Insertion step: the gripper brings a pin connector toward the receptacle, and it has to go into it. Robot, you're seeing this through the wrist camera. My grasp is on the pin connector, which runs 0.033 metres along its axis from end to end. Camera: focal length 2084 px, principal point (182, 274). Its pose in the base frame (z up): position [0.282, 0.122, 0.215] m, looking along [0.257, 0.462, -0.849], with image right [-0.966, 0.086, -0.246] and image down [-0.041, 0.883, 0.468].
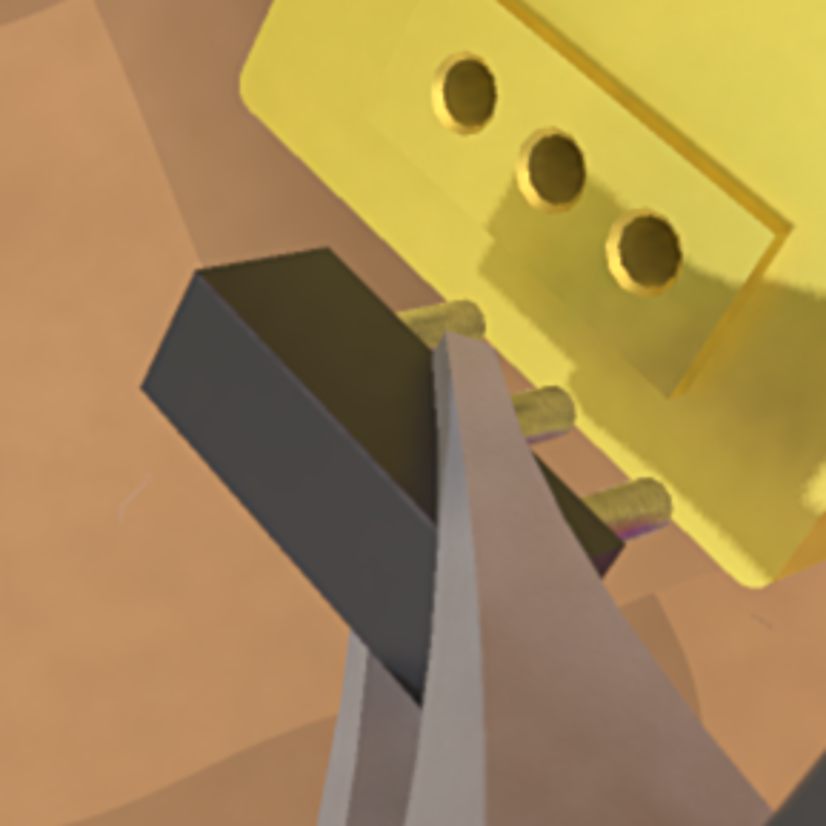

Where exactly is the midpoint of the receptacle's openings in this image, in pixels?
(551, 170)

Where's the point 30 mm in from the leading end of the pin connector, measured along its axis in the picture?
(323, 476)

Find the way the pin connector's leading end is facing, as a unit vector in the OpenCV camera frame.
[0.73, -0.13, 0.68]

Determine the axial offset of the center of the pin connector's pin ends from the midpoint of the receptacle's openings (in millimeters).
6 mm

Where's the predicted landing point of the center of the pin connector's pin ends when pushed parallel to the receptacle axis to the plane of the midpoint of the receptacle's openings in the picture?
(593, 400)

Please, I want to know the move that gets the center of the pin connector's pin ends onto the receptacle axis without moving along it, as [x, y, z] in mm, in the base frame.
[4.5, -18.6, -8.9]

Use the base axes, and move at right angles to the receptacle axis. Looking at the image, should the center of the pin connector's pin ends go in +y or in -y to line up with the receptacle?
-y

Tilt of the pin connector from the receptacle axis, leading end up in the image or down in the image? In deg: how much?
0°

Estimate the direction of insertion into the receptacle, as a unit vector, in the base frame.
[-0.52, 0.26, -0.81]

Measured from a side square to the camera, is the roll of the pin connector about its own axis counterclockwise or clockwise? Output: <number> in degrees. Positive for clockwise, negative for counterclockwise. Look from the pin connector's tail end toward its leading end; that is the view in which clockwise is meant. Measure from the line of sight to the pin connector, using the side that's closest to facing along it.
-35

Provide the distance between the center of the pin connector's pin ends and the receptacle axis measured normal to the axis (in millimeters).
21 mm
